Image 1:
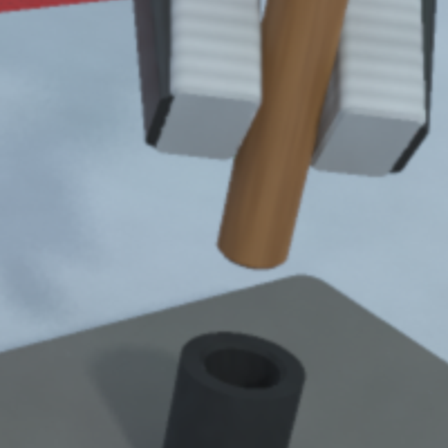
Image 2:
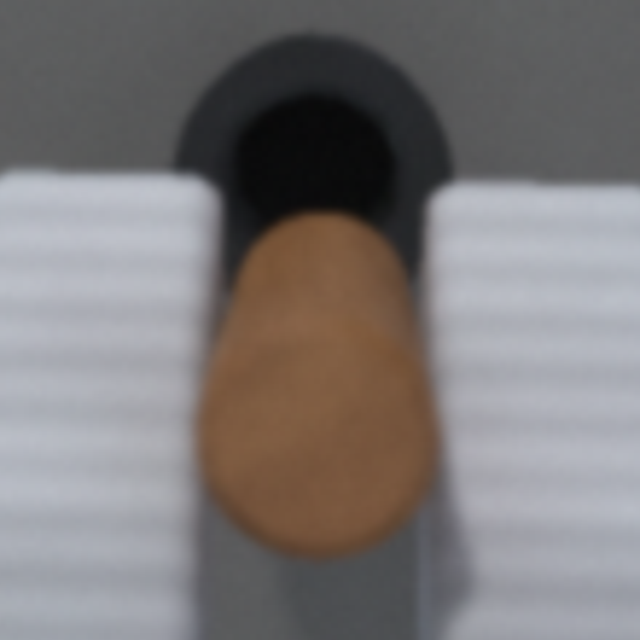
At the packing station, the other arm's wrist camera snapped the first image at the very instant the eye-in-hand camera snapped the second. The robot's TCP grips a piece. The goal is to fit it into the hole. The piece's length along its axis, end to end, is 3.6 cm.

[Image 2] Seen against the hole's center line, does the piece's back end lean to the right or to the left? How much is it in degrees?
0°
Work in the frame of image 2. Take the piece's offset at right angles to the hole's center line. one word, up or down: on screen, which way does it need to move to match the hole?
up
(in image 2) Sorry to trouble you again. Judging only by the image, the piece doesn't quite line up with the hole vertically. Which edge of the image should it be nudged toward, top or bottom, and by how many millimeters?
Top, 4.8 mm
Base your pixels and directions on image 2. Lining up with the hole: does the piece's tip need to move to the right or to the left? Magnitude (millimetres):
0.5 mm left
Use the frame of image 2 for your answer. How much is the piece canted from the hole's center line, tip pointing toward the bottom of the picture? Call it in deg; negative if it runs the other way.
0
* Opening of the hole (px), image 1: (243, 364)
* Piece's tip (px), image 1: (251, 255)
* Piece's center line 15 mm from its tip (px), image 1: (278, 130)
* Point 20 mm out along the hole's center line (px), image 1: (278, 207)
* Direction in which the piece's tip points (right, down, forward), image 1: [-0.17, 0.78, 0.60]
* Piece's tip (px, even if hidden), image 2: (322, 299)
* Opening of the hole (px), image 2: (312, 181)
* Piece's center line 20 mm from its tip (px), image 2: (320, 365)
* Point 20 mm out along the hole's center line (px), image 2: (311, 217)
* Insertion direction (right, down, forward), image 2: [0.04, -0.01, 1.00]
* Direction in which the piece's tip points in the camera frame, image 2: [0.04, -0.01, 1.00]
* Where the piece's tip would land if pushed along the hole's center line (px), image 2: (322, 271)
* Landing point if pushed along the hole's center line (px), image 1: (232, 343)
